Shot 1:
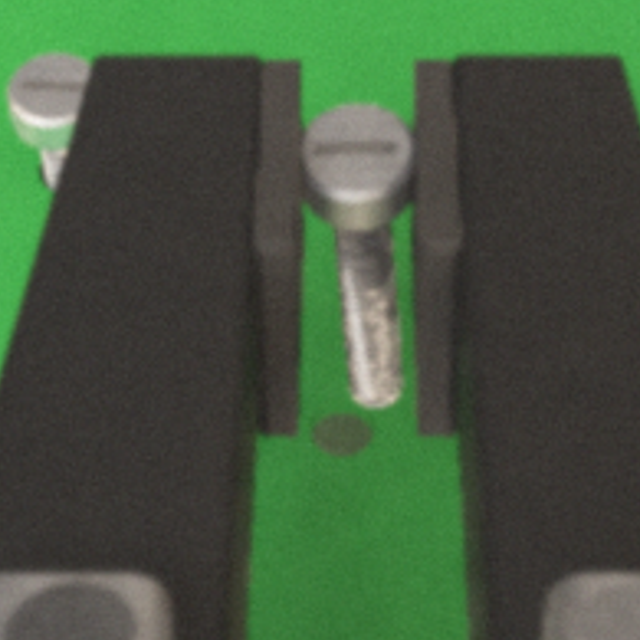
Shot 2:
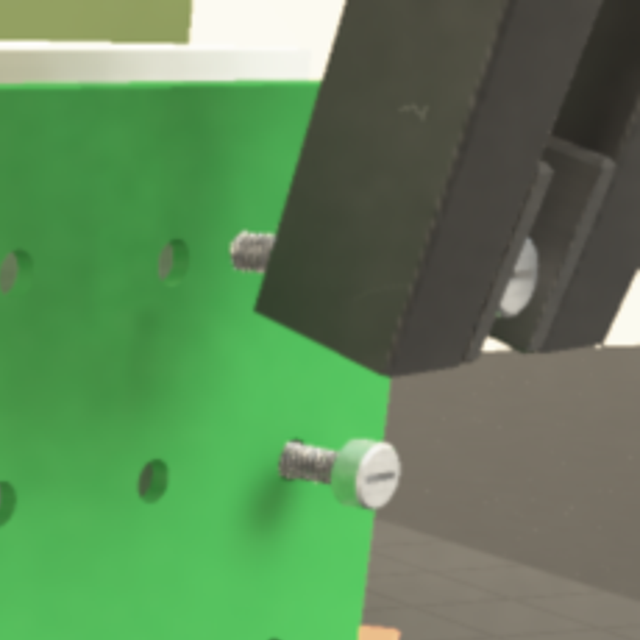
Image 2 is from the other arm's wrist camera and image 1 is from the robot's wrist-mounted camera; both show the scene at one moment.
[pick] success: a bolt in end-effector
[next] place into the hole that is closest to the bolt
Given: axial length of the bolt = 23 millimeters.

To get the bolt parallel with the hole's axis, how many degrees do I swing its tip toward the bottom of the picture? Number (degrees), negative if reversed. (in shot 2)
-1
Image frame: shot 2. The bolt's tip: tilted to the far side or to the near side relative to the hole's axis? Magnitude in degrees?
3 degrees to the near side
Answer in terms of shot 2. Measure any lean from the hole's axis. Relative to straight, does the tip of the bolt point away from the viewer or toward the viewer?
toward
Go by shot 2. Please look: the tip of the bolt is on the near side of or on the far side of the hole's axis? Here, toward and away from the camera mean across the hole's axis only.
Near side
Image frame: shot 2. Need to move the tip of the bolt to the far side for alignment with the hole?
Yes
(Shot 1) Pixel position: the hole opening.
(342, 427)
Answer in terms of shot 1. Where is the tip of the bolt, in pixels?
(375, 385)
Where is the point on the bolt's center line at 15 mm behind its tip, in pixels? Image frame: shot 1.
(363, 237)
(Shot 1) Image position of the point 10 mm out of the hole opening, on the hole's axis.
(341, 338)
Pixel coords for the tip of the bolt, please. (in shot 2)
(240, 251)
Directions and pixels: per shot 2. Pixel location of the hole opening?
(174, 262)
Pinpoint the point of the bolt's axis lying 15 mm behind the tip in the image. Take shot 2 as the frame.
(416, 267)
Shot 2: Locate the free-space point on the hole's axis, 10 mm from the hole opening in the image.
(276, 274)
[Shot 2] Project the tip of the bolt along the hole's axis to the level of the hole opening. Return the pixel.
(159, 242)
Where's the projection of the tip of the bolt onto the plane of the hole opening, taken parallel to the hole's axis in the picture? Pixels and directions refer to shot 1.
(375, 453)
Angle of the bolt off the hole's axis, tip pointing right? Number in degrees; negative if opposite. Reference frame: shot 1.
3
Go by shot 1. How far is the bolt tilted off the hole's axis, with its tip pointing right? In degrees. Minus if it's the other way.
3
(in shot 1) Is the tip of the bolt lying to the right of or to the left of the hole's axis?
Right
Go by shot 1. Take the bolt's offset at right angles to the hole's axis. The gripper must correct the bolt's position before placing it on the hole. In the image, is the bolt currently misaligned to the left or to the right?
To the right
